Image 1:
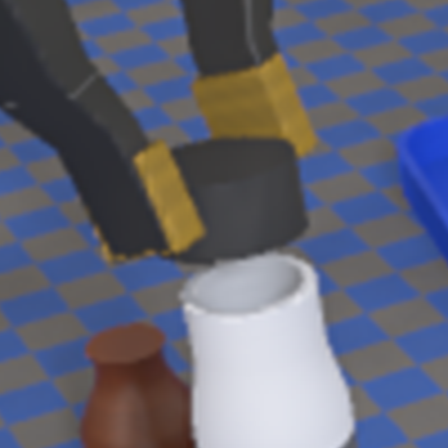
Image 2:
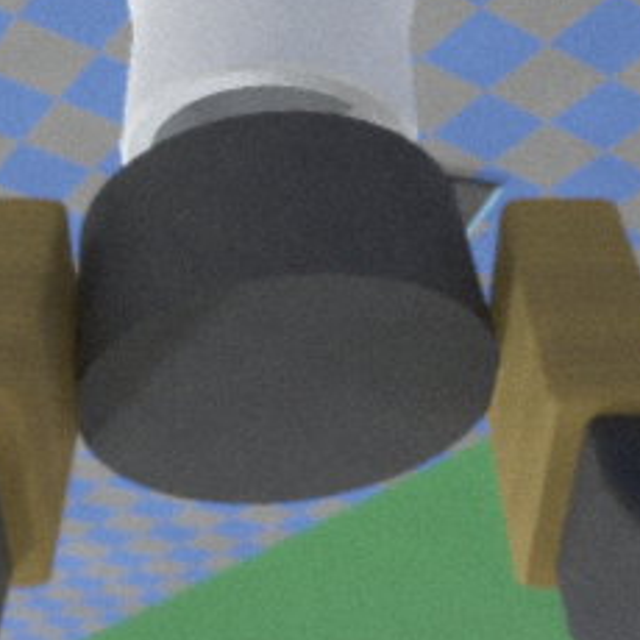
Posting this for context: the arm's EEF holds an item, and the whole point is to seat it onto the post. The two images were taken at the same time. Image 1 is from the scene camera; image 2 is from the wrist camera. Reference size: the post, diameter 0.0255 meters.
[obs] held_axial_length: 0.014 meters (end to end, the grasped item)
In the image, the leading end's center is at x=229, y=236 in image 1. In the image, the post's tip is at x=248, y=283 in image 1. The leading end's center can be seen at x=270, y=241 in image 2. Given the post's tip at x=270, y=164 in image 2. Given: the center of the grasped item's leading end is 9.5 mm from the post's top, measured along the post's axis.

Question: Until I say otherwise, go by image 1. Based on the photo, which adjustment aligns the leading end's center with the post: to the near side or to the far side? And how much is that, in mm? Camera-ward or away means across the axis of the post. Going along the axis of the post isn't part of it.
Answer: 2 mm to the near side
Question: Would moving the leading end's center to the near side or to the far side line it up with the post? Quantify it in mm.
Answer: 2 mm to the near side
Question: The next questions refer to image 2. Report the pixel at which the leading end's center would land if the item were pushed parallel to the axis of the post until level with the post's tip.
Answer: x=271, y=146
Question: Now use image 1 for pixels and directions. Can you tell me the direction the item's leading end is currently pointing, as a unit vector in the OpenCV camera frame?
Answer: [0.10, 0.86, 0.50]
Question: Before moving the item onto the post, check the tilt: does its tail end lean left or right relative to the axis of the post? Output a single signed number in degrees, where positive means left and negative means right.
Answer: 0
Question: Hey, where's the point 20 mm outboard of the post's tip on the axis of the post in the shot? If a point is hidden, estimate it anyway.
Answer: x=230, y=186
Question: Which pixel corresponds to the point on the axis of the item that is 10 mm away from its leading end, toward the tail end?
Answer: x=219, y=184
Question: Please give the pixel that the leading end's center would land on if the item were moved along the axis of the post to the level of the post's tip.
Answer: x=237, y=281
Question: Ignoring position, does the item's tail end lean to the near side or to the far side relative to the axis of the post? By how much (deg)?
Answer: 8° to the far side
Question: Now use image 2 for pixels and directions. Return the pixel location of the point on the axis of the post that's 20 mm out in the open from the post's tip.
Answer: x=268, y=379
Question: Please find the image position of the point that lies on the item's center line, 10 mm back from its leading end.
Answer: x=284, y=349
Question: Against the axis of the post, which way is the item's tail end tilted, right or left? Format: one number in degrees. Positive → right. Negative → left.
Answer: 6
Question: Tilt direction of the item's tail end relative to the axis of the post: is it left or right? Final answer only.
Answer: Right
